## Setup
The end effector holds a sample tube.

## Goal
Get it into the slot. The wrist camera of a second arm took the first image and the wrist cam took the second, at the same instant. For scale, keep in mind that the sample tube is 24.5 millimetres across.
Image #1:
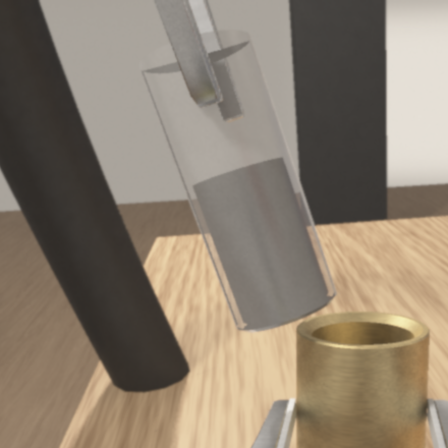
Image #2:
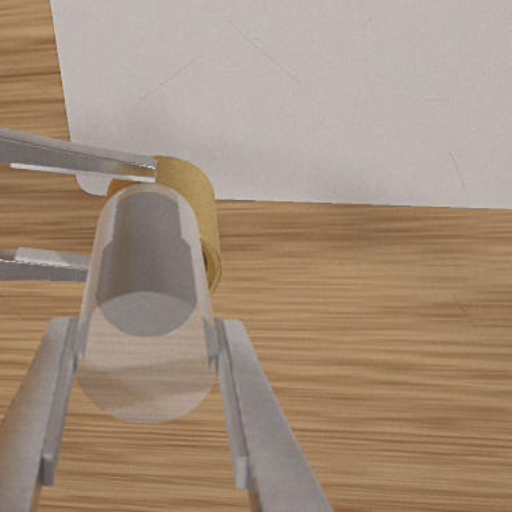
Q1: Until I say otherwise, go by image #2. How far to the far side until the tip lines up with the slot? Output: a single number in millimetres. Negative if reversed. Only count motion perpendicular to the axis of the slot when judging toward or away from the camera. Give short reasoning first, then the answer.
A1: Image #2: tip at x=147, y=229, slot at x=160, y=272
Image #1: tip at x=288, y=313, slot at x=363, y=327
Let g be the gap along the axis, d the offset away from image #2's camera, and s the offset to the right in image #2
s ≈ -3.4 mm
In image #2 it looks -10.1 mm out along the axis: 0.68 g + 0.73 d + 0.01 s = -10.1
In image #1 it looks 2.9 mm out along the axis: 0.96 g + 0.02 d + 0.27 s = 2.9
Solving: g = 4.3 mm, d = -17.8 mm
=> 17.8
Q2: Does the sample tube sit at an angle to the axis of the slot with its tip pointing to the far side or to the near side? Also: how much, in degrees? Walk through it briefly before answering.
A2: Tip at x=147, y=229
50 mm back along its center line: x=146, y=329
If it were straight, that would be at x=142, y=399
The difference has a component of 59.1 px to the near side
At about 3.68 px/mm, that's 59.1 / 3.68 = 16.1 mm
Its back end leans asin(16.1 / 50) = 19° that way, so its tip points to the far side
=> 19° to the far side
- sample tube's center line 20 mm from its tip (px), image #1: x=259, y=231
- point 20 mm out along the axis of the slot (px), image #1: x=364, y=244
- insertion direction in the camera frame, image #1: [-0.02, 0.98, 0.18]
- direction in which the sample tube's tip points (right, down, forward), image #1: [0.31, 0.94, 0.18]
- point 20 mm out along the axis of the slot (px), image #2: x=159, y=329
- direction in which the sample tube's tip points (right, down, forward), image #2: [0.01, -0.25, 0.97]
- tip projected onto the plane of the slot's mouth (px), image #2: x=147, y=219
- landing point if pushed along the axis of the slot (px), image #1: x=288, y=330
